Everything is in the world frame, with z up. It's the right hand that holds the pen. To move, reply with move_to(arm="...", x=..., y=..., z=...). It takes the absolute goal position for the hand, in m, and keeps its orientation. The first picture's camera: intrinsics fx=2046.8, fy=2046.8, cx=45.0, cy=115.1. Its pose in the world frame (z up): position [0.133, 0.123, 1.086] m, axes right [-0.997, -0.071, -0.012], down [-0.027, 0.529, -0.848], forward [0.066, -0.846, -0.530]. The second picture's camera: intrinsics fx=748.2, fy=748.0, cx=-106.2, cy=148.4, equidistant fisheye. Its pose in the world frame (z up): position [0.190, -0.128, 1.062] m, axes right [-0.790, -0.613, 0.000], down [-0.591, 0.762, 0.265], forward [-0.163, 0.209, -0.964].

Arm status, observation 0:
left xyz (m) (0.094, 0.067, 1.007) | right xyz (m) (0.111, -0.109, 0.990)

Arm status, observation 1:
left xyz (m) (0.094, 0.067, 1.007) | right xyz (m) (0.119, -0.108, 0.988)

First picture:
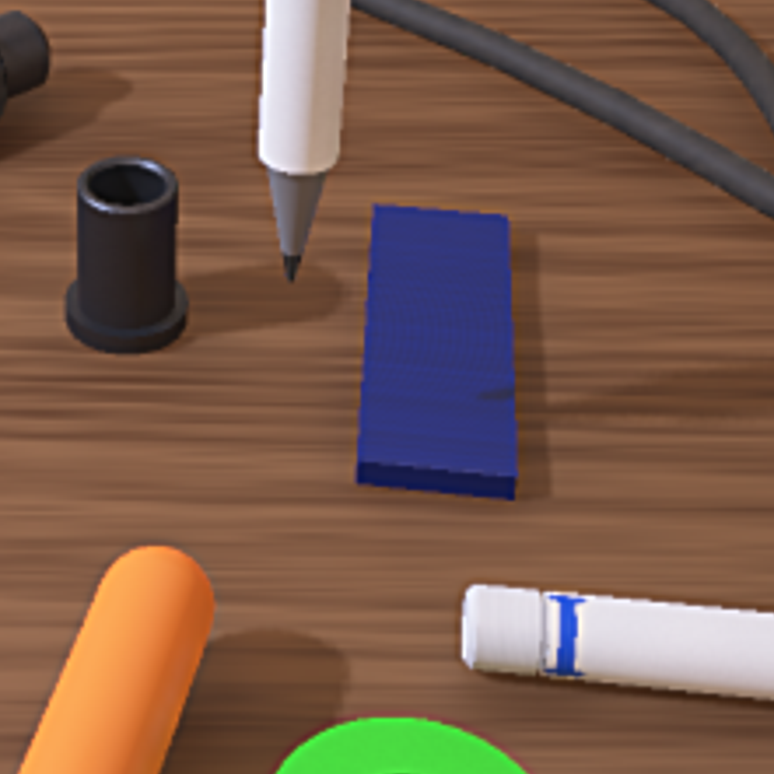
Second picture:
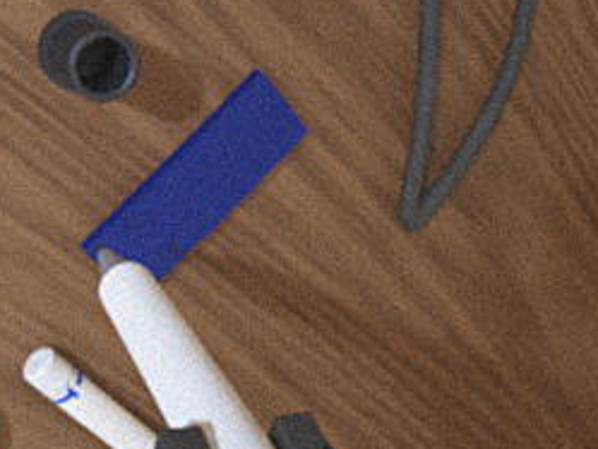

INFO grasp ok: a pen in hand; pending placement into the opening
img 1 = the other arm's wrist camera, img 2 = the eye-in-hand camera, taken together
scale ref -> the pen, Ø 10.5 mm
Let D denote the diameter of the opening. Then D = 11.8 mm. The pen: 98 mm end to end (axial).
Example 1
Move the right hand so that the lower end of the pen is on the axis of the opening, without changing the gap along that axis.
move_to(arm="right", x=0.143, y=-0.138, z=0.988)
